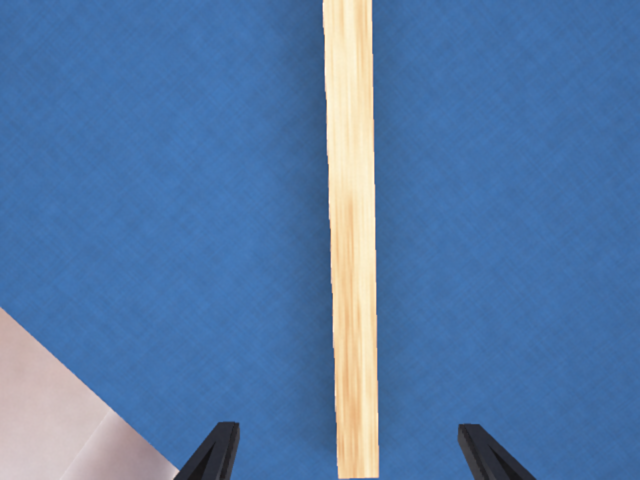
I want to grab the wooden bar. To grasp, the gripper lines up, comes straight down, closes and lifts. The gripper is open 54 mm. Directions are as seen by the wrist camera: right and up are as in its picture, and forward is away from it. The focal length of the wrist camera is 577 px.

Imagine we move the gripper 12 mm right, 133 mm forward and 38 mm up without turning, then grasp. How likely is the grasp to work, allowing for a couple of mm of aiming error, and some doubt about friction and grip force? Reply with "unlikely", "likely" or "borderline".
unlikely

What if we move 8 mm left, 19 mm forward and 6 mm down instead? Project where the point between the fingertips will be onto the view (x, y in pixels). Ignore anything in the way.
[317, 430]

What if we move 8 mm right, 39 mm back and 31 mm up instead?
[401, 328]

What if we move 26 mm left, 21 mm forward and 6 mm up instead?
[254, 386]
